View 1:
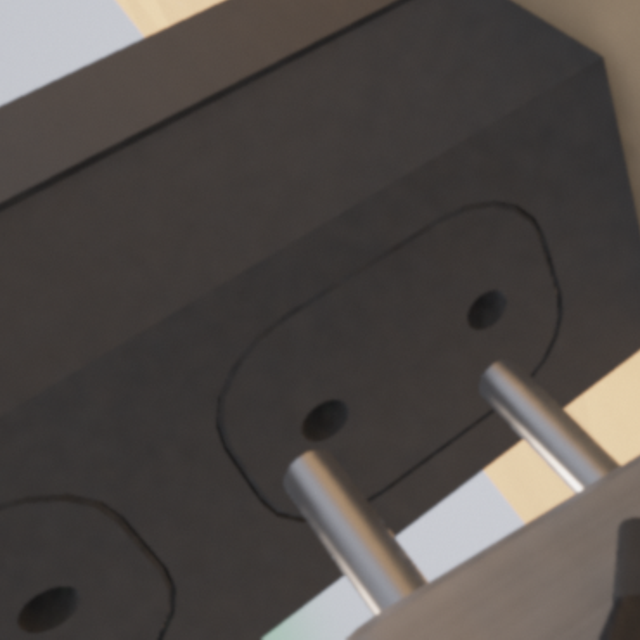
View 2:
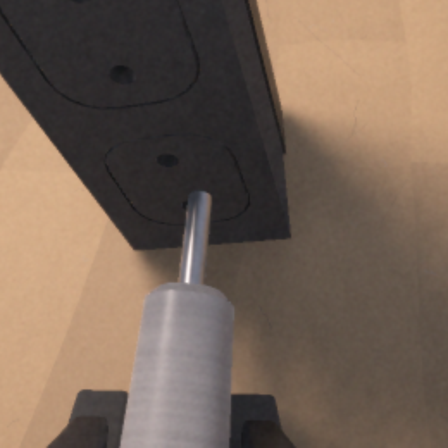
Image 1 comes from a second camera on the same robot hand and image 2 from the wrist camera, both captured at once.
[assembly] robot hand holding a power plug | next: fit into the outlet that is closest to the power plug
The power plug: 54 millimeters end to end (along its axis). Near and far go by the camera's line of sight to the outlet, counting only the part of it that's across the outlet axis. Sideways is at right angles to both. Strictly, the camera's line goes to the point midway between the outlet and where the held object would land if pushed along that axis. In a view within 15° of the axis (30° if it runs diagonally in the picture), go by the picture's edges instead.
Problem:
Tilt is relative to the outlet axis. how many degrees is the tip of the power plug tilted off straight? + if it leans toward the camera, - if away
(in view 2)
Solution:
+3°
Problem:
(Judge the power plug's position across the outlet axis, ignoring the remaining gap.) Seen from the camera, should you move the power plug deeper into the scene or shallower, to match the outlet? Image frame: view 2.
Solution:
Deeper
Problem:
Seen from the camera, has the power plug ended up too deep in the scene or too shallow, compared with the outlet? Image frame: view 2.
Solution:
Too shallow
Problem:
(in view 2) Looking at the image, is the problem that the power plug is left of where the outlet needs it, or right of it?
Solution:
It's right of it.
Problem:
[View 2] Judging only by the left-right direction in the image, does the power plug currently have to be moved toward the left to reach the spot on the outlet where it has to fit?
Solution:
Yes
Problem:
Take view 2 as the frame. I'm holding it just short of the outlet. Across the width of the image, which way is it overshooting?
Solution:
To the right.
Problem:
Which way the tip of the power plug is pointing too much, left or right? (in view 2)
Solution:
It points too much to the right.
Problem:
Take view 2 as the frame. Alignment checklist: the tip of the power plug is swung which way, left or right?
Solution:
right
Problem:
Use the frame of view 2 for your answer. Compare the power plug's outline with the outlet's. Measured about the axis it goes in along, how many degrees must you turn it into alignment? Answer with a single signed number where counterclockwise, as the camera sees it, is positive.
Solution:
+17 degrees
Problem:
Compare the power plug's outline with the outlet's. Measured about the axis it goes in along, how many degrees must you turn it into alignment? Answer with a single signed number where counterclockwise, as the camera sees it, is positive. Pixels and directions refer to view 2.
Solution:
+17 degrees
